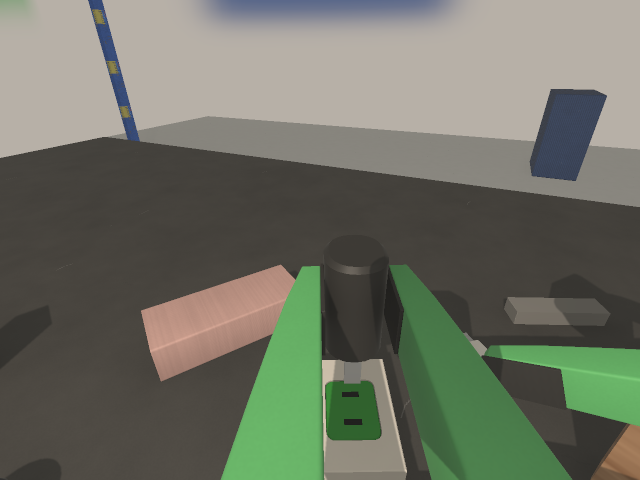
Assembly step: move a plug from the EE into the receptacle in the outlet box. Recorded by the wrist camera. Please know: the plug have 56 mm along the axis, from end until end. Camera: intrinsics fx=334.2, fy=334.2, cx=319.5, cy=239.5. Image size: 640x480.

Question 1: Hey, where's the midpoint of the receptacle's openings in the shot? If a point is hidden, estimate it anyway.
(351, 407)

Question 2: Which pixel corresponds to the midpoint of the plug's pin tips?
(350, 369)

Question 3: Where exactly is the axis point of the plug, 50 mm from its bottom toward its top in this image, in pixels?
(355, 265)

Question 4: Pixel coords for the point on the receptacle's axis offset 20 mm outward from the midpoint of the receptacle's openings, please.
(353, 375)

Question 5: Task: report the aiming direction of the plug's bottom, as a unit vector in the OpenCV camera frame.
[0.01, 0.88, 0.48]

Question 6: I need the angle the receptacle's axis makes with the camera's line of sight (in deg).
35 deg

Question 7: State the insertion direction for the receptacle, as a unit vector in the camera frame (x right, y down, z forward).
[0.01, 0.88, 0.48]

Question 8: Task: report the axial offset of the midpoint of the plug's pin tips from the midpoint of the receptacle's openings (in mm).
19.6 mm

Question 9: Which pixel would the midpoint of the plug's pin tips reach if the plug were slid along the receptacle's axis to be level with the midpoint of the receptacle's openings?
(349, 400)

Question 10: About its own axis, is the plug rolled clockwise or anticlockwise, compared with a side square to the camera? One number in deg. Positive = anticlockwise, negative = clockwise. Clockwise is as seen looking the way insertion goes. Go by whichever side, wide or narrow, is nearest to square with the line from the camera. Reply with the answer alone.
+7

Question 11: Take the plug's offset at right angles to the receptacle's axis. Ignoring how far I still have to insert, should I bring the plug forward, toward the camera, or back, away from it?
I should bring it forward.

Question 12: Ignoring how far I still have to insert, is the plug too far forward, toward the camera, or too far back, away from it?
It's too far back.

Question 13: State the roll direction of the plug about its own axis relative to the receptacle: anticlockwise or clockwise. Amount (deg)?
0 deg
